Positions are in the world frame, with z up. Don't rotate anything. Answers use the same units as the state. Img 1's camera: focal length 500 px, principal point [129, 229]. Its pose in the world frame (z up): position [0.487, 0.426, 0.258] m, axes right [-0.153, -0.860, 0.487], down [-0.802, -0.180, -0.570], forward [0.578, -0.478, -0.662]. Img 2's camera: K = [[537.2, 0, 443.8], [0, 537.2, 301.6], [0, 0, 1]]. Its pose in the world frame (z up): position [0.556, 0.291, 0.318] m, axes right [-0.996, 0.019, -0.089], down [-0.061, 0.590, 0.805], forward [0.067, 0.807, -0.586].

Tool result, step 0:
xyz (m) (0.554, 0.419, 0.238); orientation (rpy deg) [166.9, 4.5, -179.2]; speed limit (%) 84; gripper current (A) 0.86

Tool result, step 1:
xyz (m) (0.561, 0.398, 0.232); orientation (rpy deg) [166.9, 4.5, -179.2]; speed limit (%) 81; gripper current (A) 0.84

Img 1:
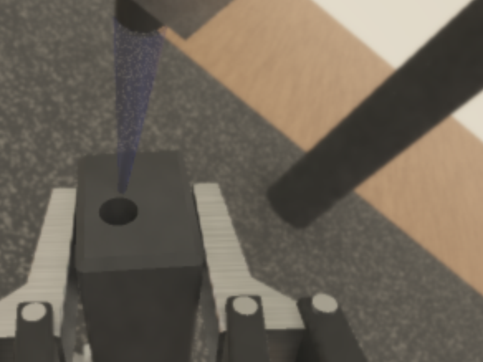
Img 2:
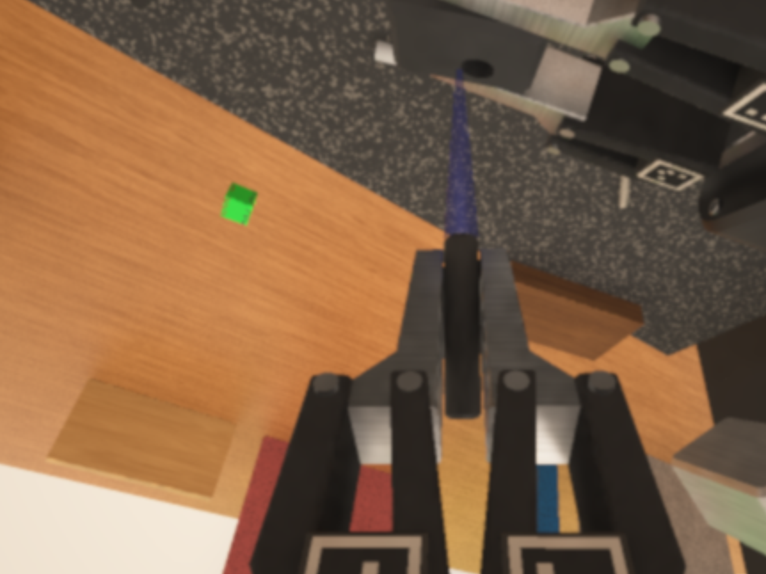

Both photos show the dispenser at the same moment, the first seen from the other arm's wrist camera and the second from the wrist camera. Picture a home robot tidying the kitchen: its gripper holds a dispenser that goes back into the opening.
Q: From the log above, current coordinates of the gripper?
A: (0.561, 0.398, 0.232)
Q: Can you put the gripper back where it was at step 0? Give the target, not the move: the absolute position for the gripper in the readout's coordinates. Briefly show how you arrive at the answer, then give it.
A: Now at (0.561, 0.398, 0.232)
Move by (-0.007, 0.021, 0.006)
x: 0.561 - 0.007 = 0.554
y: 0.398 + 0.021 = 0.419
z: 0.232 + 0.006 = 0.238
Final answer: (0.554, 0.419, 0.238)
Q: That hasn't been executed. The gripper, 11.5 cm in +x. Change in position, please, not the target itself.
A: (0.115, 0.000, 0.000)
